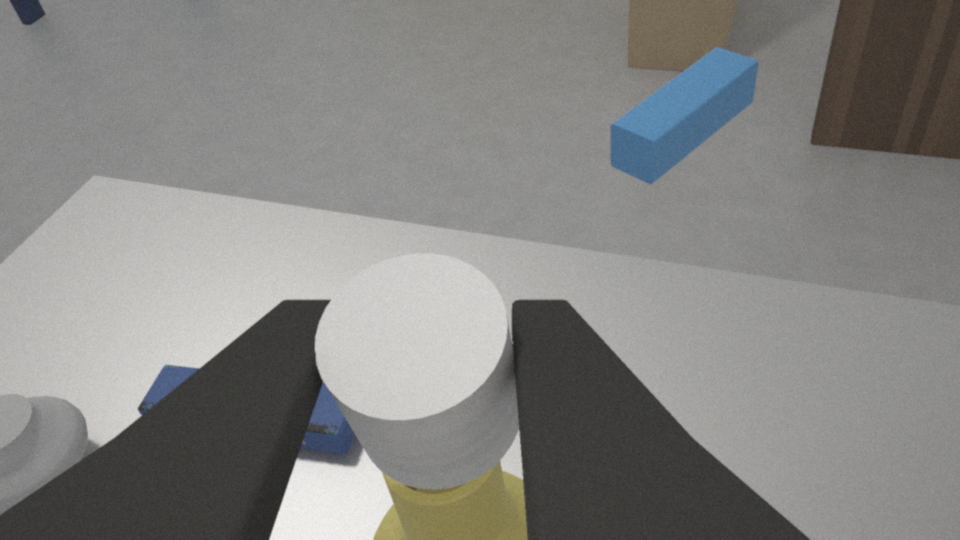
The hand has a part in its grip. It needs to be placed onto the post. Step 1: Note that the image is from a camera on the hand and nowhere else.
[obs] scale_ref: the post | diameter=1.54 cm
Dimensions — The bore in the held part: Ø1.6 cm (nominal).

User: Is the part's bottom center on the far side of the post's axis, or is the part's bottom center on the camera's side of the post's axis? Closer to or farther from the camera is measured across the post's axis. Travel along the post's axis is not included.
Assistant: camera's side

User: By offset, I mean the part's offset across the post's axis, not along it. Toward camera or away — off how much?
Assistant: 1 mm toward the camera.

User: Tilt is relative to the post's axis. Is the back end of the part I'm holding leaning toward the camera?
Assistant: Yes.

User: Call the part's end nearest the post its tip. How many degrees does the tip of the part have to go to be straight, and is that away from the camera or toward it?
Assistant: 8°, toward the camera

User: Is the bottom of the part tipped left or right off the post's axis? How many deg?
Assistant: right, 3 deg

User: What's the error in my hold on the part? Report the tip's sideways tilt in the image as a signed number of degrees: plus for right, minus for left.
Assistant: 3°

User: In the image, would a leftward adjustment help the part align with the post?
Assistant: Yes

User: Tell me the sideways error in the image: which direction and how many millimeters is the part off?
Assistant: Right, 1 mm

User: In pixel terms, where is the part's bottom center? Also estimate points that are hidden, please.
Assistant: (440,409)

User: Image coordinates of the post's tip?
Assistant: (438,449)

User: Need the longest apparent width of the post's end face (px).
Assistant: 120 px

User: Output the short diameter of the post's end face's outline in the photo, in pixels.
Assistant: 100 px

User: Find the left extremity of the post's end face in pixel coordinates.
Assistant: (380,466)

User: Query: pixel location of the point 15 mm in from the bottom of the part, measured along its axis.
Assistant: (415,345)

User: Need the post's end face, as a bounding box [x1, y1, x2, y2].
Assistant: [379, 401, 496, 503]

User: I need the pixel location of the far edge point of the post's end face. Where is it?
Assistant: (426,403)

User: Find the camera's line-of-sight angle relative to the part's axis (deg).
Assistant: 29 deg

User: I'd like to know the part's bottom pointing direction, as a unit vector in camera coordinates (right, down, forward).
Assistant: [0.13, 0.59, 0.79]

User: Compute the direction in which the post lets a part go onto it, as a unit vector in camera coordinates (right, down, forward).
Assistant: [0.11, 0.71, 0.70]

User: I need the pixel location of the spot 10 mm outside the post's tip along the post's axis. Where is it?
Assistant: (425,404)

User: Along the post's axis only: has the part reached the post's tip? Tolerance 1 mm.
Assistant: no

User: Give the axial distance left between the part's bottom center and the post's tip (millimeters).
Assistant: 9 mm

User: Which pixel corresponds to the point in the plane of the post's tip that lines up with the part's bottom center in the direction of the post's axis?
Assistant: (450,452)
